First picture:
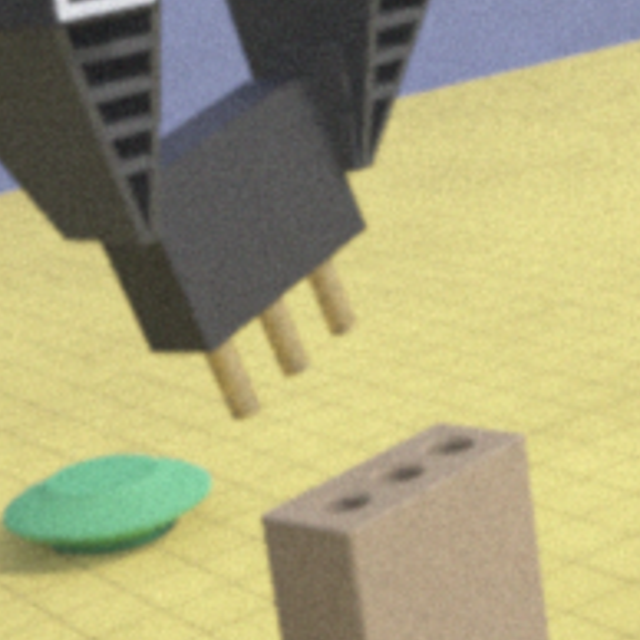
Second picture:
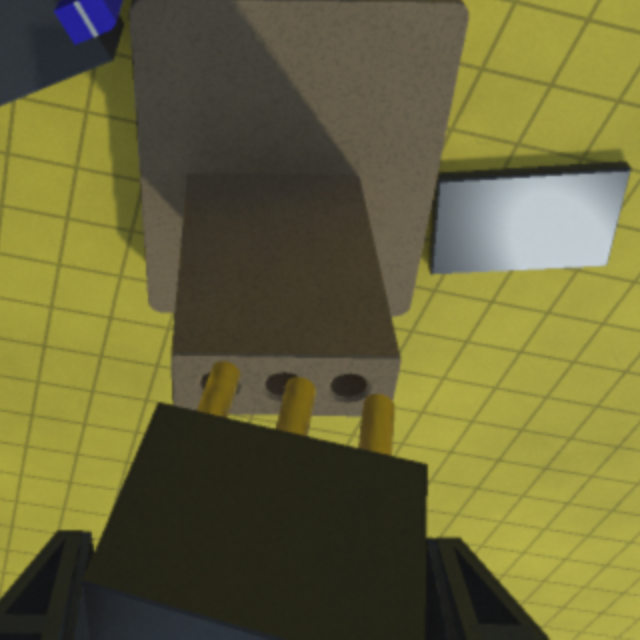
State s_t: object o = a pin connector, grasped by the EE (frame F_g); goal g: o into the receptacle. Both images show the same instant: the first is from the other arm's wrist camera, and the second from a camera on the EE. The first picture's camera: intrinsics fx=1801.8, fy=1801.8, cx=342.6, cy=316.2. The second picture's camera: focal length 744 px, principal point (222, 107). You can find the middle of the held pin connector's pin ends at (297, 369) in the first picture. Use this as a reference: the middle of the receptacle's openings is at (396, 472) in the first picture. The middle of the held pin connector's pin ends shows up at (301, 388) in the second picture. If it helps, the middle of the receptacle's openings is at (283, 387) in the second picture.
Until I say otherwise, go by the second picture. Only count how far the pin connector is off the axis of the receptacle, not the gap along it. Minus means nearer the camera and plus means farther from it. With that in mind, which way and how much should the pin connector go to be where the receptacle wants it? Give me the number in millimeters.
+18 mm
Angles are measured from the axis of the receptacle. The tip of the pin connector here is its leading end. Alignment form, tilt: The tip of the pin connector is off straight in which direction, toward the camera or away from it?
The tip is off straight by 7° away from the camera.
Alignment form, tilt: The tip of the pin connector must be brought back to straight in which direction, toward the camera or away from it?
The tip must be brought back 7° toward the camera.
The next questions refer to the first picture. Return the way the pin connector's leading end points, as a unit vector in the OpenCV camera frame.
[0.36, 0.87, 0.35]
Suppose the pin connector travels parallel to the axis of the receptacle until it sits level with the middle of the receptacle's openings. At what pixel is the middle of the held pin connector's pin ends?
(310, 455)
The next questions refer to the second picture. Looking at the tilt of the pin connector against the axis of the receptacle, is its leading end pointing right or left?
Right
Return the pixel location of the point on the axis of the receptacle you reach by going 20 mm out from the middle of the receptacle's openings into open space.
(290, 493)
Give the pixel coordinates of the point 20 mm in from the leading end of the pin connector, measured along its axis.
(276, 503)
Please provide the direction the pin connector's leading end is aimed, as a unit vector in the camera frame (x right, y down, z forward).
[0.25, -0.43, 0.86]
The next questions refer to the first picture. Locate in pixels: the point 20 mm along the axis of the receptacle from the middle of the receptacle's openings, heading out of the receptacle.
(378, 340)
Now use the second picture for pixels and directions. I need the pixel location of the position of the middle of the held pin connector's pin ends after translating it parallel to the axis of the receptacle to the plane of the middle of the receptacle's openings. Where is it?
(295, 319)
